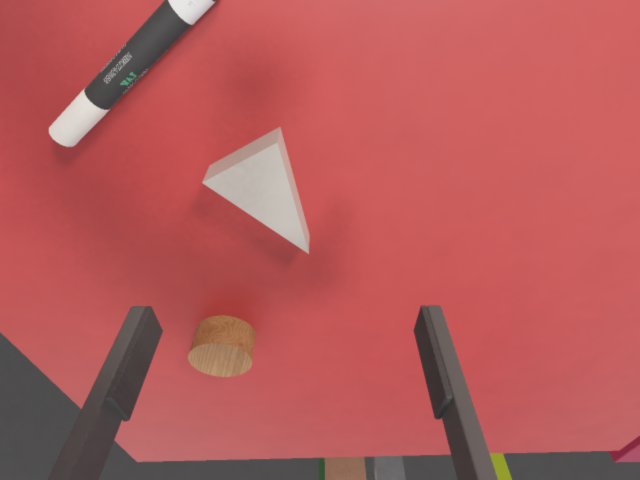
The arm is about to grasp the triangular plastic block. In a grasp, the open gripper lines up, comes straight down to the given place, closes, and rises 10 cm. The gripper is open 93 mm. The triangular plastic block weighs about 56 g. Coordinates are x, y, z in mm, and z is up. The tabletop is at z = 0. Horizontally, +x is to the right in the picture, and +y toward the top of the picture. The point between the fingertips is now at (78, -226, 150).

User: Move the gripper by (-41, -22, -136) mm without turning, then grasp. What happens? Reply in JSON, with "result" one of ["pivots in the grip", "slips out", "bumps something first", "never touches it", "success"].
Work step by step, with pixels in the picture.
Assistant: Open fingertips: (172, 174) and (309, 174)
Their height above the table: 14 mm
Way in: clear.
The fingers overlap it by 9 mm from their tips.
Width at the pads: 58 mm
Once gripped, the pads press on it about 5° from head-on.
Weight: about 56 g
Center of mass: (266, 188), 18 mm horizontally from the middle of where it's gripped
The pads can hold that.
Answer: {"result": "success"}

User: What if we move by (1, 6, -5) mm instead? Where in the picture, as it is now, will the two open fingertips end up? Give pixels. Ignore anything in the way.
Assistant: (161, 297) and (420, 296)

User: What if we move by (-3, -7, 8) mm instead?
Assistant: (147, 348) and (409, 347)

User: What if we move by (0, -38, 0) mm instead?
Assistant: (184, 372) and (401, 371)

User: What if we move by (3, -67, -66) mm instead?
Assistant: (229, 296) and (380, 296)

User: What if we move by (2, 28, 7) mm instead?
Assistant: (127, 279) and (444, 279)

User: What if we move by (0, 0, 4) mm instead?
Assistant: (154, 326) and (418, 326)

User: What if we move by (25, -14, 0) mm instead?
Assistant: (233, 339) and (474, 339)

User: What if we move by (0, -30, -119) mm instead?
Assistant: (230, 198) and (370, 199)
